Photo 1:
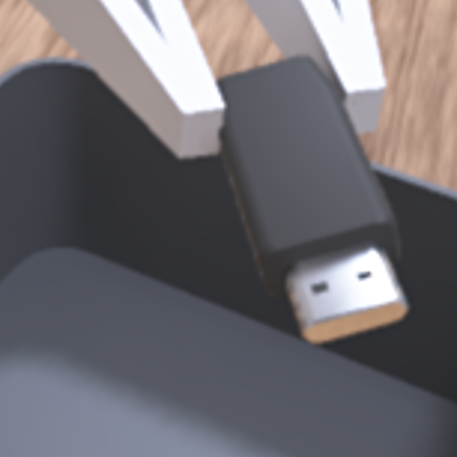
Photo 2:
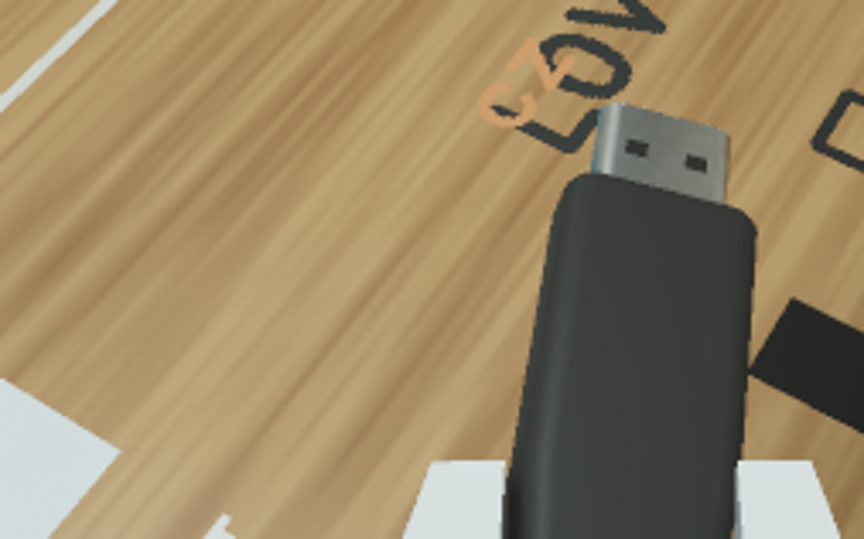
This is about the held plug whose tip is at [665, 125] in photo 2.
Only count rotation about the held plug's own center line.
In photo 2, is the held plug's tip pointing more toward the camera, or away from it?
away
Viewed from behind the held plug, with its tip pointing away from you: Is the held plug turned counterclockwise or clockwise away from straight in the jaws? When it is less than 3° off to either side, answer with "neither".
clockwise
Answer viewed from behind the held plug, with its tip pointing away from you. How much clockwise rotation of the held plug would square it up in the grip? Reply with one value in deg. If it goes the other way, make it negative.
-16
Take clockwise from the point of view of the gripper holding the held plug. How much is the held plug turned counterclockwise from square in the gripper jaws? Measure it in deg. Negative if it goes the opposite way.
-16
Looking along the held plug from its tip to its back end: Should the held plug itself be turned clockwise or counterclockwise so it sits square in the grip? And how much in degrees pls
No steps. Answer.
16° clockwise
